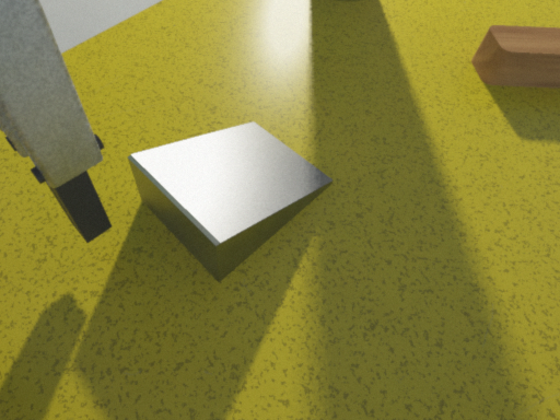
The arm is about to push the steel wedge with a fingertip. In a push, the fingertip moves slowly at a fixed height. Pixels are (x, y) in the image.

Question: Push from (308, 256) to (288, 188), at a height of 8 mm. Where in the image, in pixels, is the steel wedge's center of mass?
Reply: (222, 190)

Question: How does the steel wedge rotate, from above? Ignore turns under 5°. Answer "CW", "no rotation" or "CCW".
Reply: CCW
